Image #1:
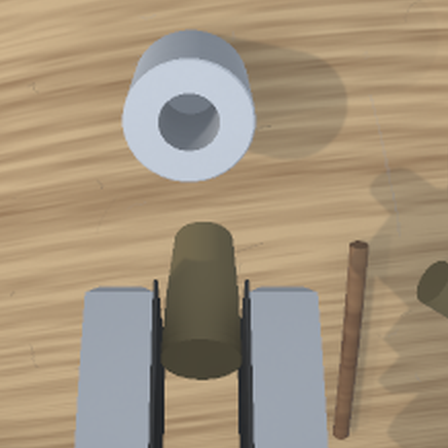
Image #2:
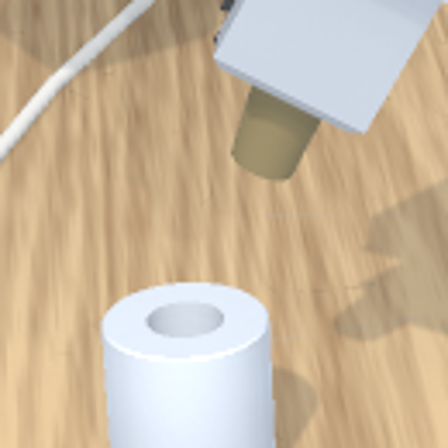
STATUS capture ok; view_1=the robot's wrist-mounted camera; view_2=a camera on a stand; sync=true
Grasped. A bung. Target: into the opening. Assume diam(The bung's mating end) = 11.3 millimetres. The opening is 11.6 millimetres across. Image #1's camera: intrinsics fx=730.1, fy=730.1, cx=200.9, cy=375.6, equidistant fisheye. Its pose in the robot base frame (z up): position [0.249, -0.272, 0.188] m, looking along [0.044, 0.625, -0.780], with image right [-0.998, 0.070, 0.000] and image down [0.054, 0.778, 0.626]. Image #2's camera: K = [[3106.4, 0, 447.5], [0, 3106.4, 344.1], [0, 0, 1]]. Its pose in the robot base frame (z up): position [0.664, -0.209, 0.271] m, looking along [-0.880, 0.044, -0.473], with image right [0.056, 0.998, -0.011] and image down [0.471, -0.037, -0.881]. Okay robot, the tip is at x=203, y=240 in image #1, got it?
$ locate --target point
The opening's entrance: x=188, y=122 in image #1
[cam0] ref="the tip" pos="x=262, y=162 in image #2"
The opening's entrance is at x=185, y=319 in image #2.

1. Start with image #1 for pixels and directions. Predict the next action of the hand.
Swing the bung's back end 22 deg toward the viewer, pivoting on its tip. Move the bung 2.9 mm to the left and 12.1 mm toward the viewer. Then guide it straight in.
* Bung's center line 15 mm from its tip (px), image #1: x=202, y=316
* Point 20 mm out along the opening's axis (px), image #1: x=187, y=162
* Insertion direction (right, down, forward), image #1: [0.00, -0.63, 0.78]
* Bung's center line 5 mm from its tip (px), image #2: x=274, y=133
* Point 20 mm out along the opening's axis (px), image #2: x=178, y=197
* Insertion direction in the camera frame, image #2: [0.01, 0.88, 0.47]
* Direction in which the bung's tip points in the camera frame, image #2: [-0.37, 0.81, 0.46]
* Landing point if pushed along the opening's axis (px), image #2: x=268, y=310
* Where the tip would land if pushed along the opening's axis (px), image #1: x=203, y=181
